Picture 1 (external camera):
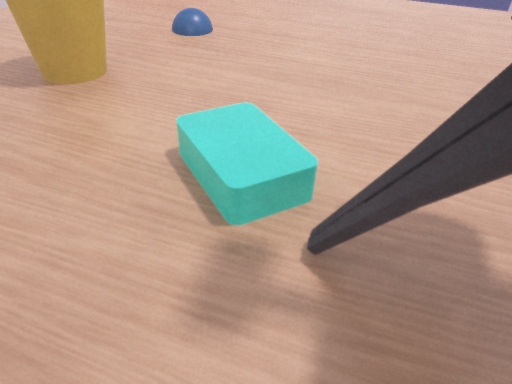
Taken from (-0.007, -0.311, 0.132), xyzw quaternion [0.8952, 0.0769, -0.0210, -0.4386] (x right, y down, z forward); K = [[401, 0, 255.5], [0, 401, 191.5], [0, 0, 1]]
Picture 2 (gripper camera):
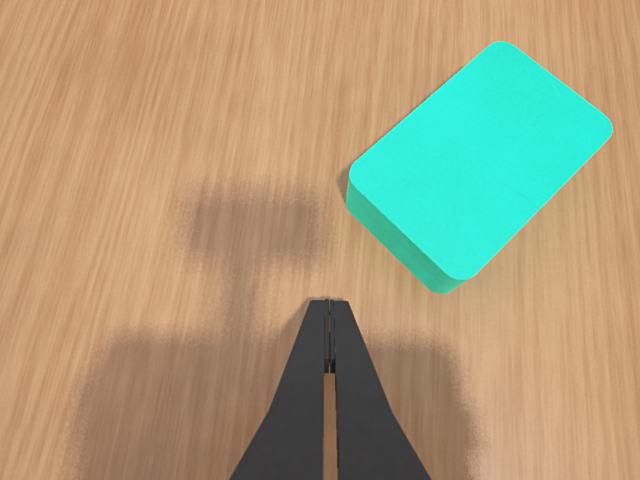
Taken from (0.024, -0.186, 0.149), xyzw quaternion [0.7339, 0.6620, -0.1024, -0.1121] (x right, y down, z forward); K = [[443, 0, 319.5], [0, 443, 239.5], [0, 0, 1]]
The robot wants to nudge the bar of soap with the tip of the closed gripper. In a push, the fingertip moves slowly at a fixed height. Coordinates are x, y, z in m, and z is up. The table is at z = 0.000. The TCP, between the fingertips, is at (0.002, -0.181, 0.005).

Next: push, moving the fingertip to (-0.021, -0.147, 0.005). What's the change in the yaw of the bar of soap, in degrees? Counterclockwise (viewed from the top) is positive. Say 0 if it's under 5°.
0

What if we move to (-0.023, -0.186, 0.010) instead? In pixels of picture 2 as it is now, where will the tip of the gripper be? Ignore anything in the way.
(304, 231)

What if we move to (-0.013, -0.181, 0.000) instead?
(324, 264)

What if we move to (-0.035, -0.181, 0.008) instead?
(317, 197)

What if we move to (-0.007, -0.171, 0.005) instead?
(356, 275)
